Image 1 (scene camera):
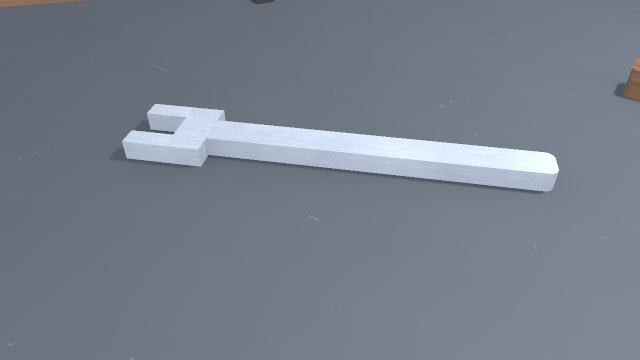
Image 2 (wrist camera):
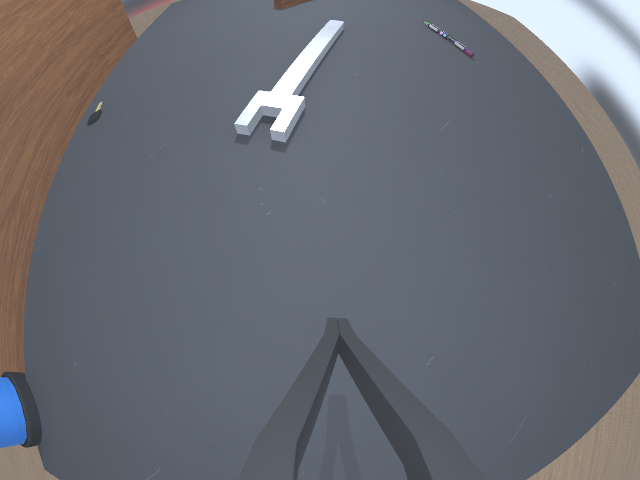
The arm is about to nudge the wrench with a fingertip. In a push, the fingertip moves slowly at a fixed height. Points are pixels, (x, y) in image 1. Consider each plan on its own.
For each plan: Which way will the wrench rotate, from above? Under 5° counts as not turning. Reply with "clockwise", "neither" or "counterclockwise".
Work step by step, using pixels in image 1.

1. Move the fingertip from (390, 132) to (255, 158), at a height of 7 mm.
Center of mass: (316, 147)
Looking along the push, its line passes 1 mm right of the center of mass.
That leaves almost no lever to turn it.
Answer: neither

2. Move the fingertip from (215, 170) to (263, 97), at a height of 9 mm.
Center of mass: (316, 147)
Looking along the push, its line passes 52 mm left of the center of mass.
Pushing on the left turns it clockwise.
Answer: clockwise
